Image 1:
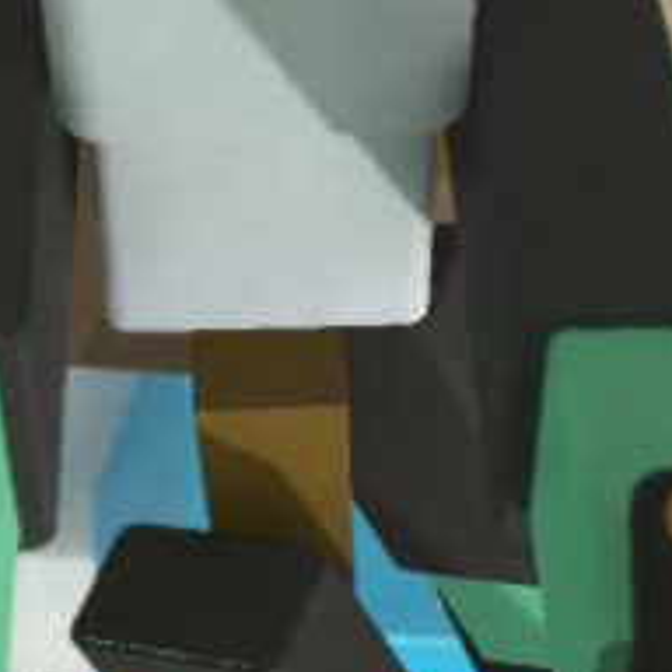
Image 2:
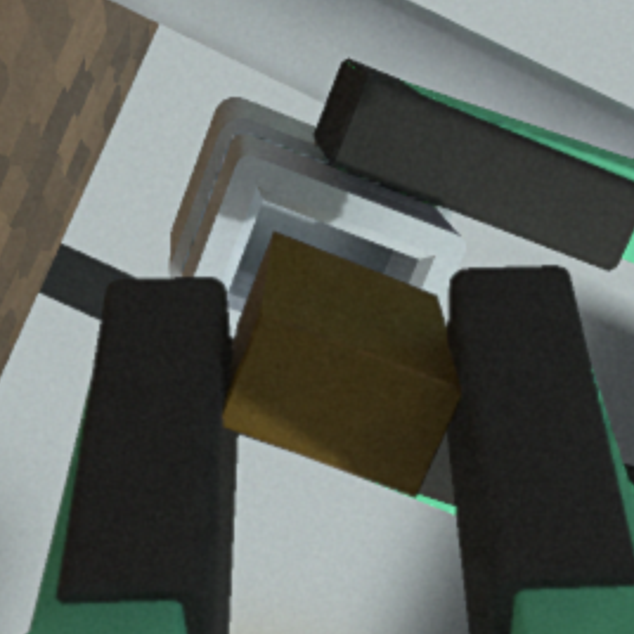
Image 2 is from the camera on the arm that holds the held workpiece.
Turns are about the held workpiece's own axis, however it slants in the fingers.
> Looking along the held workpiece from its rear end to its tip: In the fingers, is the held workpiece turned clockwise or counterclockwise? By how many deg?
clockwise, 24°
